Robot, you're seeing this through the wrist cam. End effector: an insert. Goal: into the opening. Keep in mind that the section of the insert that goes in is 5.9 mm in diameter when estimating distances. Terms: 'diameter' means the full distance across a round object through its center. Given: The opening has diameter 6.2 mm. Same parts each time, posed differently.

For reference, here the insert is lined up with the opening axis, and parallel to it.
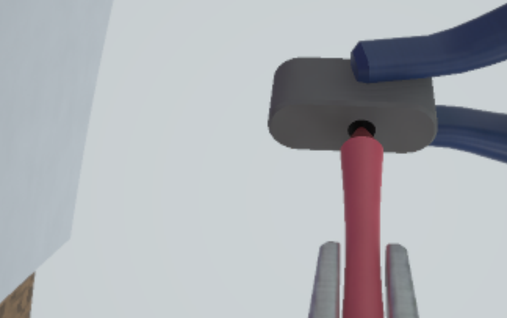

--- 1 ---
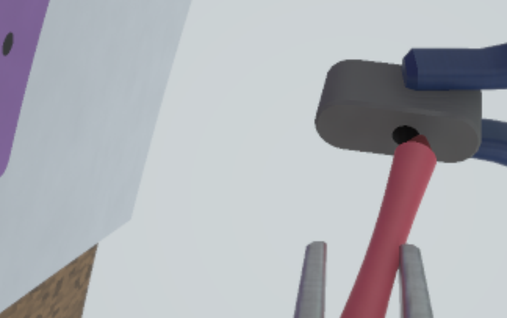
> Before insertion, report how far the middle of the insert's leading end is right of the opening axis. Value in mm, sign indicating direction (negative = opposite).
+3.5
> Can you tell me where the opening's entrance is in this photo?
(405, 136)
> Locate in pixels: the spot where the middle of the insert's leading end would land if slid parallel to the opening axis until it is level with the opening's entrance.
(422, 133)

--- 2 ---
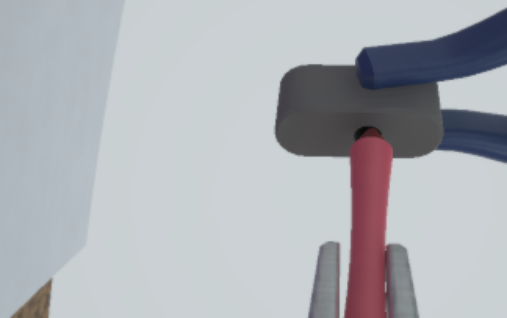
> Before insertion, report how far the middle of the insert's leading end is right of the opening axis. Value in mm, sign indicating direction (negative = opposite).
+0.9
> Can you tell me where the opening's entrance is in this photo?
(367, 136)
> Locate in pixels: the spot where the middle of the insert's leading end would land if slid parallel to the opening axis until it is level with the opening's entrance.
(372, 131)

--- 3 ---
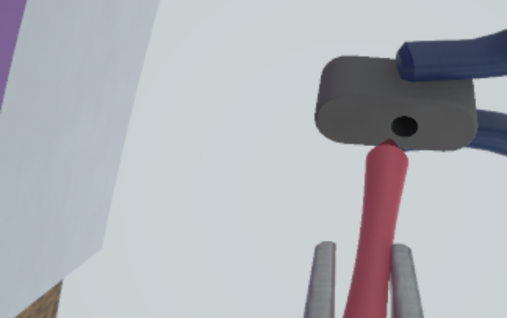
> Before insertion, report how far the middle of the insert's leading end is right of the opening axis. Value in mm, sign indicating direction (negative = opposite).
-3.2
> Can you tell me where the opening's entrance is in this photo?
(404, 126)
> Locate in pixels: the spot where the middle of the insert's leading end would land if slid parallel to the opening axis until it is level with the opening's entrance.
(390, 125)

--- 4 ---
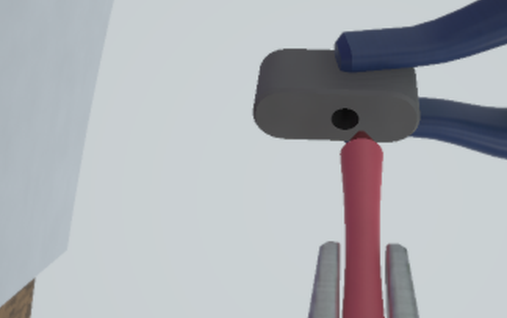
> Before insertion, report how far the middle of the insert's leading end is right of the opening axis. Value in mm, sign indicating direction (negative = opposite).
+3.6
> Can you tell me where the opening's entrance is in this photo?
(345, 119)
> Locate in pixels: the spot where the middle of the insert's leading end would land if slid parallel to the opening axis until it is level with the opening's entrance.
(361, 123)

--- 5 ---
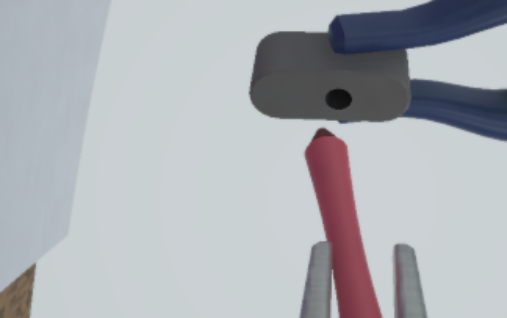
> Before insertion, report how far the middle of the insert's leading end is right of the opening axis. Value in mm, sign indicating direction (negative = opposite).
-3.5
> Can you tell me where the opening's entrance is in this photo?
(338, 99)
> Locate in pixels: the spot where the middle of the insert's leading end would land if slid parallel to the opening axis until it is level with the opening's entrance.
(323, 97)

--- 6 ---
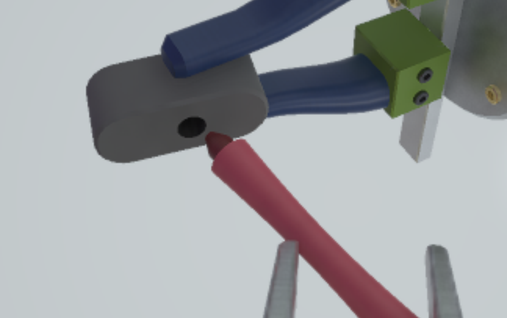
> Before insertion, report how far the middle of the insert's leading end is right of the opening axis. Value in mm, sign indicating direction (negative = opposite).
+3.0
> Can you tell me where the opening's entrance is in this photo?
(191, 127)
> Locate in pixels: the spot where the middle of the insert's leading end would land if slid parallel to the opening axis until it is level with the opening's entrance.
(205, 123)

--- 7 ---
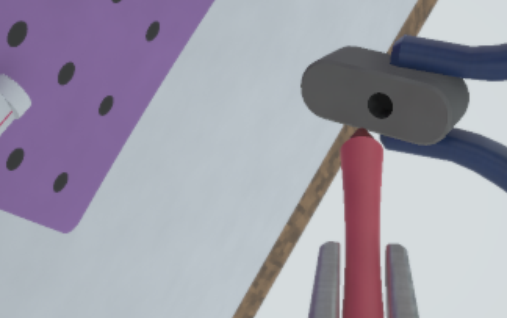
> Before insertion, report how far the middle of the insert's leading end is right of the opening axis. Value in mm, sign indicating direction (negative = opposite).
-0.9
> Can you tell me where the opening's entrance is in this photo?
(380, 105)
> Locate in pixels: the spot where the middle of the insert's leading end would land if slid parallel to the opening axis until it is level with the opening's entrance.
(376, 119)
